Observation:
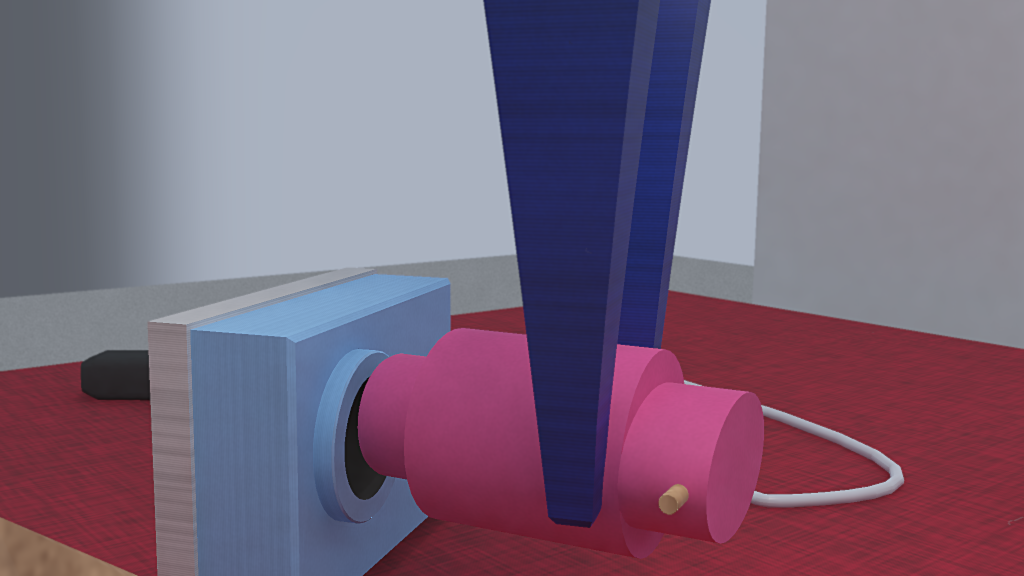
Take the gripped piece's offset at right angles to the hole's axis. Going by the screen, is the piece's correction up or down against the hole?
The correction is down on the screen.
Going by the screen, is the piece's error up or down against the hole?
The error is up on the screen.
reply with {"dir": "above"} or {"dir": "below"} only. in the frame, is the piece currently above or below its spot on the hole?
{"dir": "above"}
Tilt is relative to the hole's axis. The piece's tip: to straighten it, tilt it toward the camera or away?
Toward, by 8°.
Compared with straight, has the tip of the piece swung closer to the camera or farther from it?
farther
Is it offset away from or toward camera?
Toward
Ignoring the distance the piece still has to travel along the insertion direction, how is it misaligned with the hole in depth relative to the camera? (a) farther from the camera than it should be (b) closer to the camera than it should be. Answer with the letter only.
b
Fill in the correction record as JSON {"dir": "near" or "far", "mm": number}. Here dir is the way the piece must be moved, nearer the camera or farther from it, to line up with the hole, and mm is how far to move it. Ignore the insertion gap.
{"dir": "far", "mm": 1.6}
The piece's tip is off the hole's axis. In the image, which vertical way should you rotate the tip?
Down
